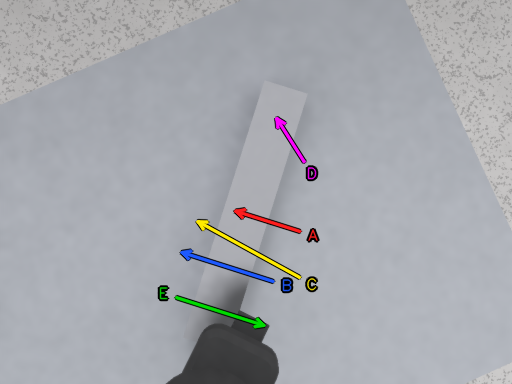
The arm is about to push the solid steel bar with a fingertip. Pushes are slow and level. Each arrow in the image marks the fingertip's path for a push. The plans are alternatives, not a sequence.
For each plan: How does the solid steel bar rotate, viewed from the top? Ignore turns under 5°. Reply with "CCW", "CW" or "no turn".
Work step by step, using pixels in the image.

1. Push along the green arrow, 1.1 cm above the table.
Center of mass: (246, 214)
Path: (176, 297) to (263, 325)
Looking along the push, its line passes 9.0 cm right of the center of mass.
Pushing on the right turns it counterclockwise.
Answer: CCW

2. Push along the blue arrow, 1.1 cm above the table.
Center of mass: (246, 214)
Path: (273, 281) to (182, 252)
Looking along the push, its line passes 5.0 cm left of the center of mass.
Pushing on the left turns it clockwise.
Answer: CW
